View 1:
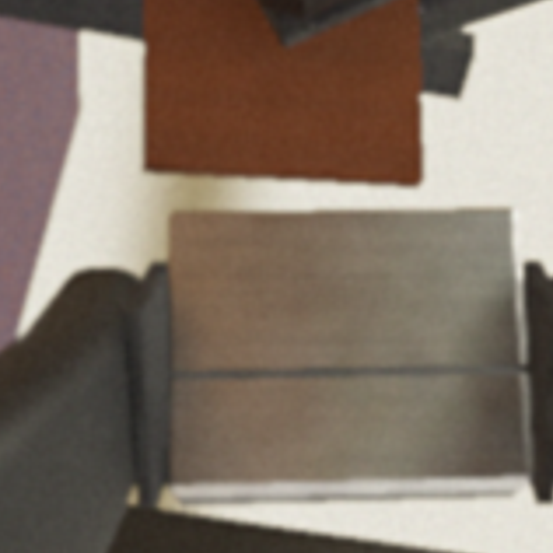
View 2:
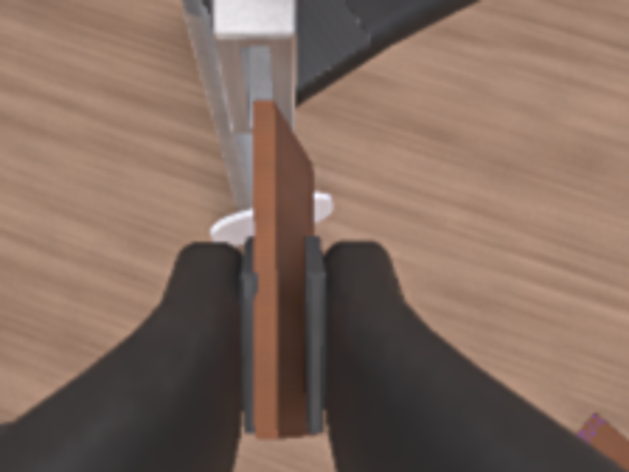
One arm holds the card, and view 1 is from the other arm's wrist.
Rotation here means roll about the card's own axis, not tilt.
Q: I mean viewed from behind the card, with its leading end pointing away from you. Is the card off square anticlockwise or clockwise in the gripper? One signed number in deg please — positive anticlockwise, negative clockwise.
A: 10
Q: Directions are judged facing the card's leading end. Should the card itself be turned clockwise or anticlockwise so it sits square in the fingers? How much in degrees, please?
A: Anticlockwise, 10 degrees
